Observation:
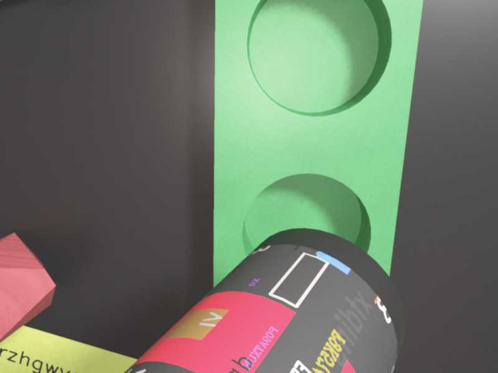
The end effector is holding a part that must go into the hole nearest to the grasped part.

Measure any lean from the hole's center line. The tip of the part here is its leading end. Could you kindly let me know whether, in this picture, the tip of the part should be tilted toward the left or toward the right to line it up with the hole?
The tip should be tilted toward the left.
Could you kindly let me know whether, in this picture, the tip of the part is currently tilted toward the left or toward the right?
The tip is tilted toward the right.
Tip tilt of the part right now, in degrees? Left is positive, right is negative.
-29.3°
